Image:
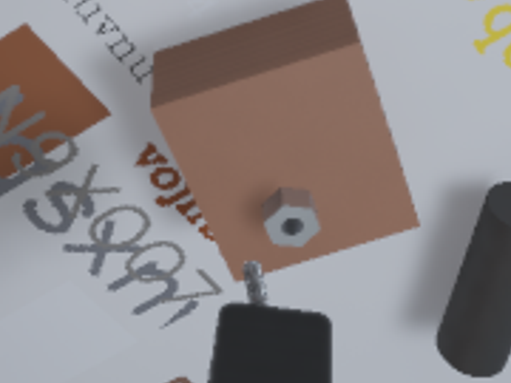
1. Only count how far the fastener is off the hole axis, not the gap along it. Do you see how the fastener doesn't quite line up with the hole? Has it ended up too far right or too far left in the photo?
It's ended up too far left.

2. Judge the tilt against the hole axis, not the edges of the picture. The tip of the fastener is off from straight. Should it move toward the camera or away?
away

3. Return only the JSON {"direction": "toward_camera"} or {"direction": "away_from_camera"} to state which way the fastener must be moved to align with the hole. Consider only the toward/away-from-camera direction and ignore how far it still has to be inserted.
{"direction": "away_from_camera"}
